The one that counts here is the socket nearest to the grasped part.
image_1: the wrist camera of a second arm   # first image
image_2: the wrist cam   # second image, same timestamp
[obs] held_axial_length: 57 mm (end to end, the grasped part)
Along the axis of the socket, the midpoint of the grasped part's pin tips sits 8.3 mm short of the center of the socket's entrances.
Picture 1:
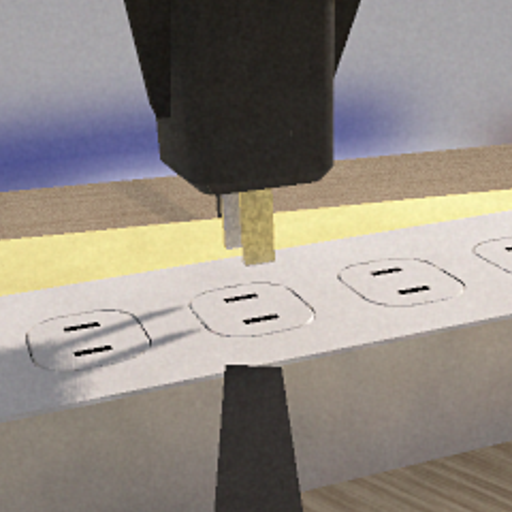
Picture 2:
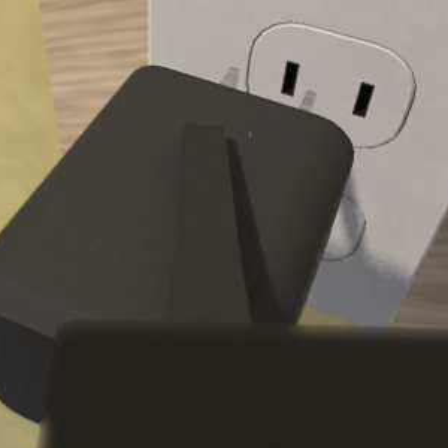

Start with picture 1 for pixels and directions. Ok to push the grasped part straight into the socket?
No. Shift the grasped part 8 mm towards the camera. Then slide it straight in.
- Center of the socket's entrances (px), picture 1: (250,308)
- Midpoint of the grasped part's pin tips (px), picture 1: (248,255)
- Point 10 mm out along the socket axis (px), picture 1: (247,259)
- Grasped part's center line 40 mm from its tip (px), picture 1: (236,36)
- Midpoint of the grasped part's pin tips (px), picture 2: (271,93)
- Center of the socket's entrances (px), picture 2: (326,89)
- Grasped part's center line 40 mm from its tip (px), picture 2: (164,284)
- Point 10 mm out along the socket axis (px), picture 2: (310,126)
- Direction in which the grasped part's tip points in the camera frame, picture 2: [0.38, -0.65, 0.66]
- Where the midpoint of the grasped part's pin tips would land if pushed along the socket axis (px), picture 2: (286,64)
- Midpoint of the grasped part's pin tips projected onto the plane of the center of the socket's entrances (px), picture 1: (251,294)

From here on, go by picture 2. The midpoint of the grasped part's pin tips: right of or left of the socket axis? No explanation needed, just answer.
Left

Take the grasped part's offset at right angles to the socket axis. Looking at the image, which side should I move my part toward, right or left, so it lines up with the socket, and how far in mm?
Right, 8 mm

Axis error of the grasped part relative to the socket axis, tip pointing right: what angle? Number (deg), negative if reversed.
+1.2

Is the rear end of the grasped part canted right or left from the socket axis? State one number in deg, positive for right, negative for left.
-1.2
